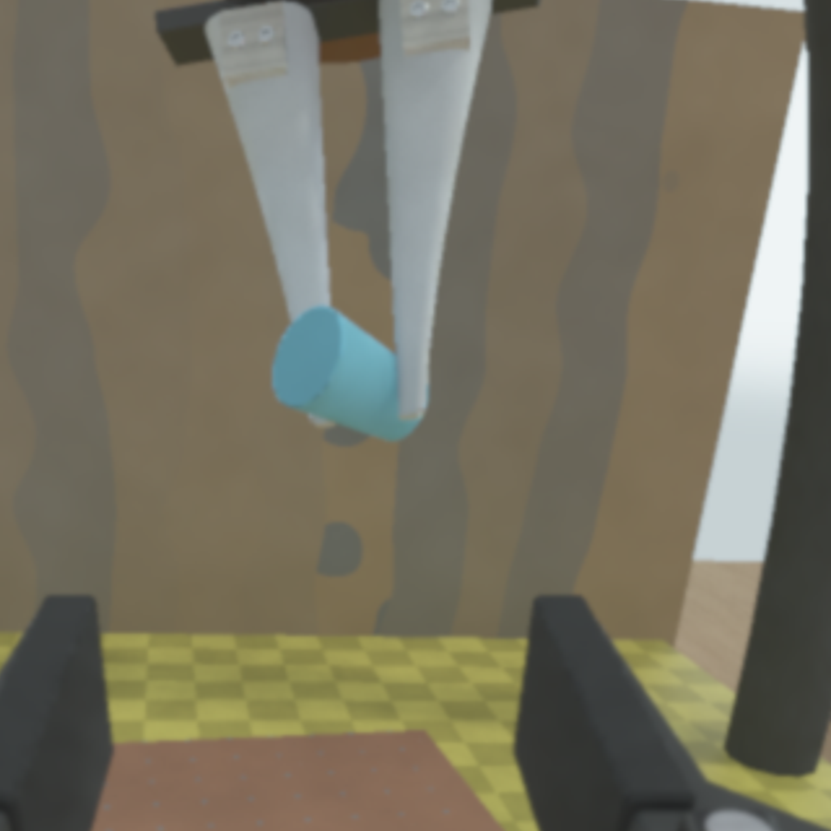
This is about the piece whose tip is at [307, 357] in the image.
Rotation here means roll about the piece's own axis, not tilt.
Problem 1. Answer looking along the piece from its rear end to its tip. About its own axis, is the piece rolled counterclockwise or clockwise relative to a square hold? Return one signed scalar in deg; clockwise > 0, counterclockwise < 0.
-31
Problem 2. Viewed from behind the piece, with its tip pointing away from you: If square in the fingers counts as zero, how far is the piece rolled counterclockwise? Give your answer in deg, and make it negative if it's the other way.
+31
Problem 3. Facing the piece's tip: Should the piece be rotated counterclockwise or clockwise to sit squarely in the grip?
Counterclockwise
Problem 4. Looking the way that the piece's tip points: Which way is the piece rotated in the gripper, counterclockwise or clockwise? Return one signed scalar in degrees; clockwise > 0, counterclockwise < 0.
-31
